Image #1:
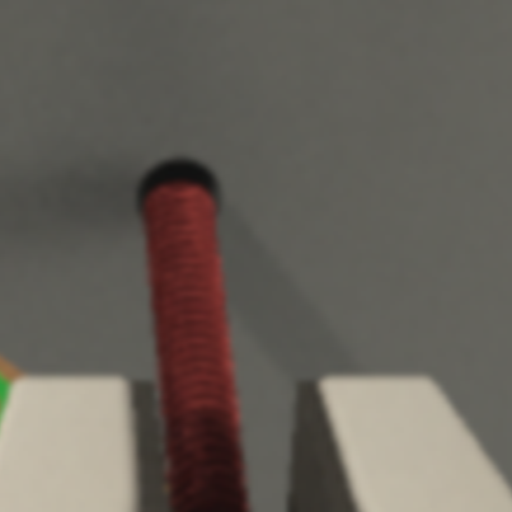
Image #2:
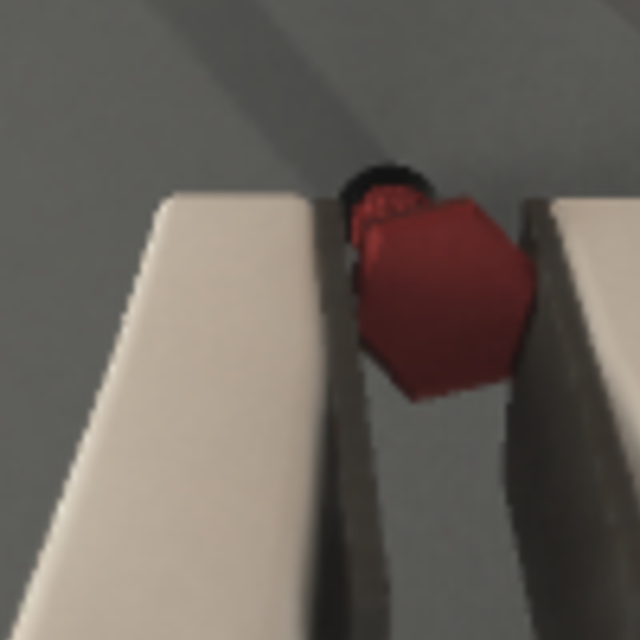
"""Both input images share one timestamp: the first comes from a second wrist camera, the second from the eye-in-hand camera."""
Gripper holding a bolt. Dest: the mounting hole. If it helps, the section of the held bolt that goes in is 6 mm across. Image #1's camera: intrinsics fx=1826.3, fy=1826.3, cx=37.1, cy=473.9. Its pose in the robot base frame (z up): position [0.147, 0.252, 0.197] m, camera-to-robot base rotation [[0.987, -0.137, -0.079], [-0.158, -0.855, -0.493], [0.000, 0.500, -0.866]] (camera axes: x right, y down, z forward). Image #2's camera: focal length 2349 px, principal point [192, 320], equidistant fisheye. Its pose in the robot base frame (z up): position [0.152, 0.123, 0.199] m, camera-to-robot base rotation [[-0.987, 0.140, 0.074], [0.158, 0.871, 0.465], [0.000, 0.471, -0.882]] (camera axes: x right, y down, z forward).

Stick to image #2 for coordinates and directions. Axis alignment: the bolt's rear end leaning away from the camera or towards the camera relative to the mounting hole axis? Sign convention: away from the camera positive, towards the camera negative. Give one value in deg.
-20
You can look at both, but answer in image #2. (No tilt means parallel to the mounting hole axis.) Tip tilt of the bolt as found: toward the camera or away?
As found, the tip is tilted 20° away from the camera.
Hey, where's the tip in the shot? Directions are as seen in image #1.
[177, 209]
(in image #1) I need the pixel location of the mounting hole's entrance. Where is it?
[178, 199]
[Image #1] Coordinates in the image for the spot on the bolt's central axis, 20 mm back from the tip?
[197, 387]
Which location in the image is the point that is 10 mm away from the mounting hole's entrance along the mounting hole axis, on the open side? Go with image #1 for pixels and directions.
[187, 245]
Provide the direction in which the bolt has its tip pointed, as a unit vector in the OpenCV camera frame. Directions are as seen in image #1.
[-0.02, -0.77, 0.64]
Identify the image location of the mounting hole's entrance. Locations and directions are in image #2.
[387, 212]
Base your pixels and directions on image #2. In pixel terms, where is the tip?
[393, 226]
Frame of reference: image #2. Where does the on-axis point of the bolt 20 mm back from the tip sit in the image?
[413, 256]
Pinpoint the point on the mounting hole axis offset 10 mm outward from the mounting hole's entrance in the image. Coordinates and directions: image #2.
[399, 278]
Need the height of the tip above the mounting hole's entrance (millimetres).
2.2
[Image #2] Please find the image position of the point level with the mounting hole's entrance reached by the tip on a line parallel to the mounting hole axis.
[391, 212]
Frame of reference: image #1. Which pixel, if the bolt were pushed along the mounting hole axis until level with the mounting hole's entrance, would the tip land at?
[176, 199]
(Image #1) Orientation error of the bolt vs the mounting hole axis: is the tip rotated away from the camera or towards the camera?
Towards
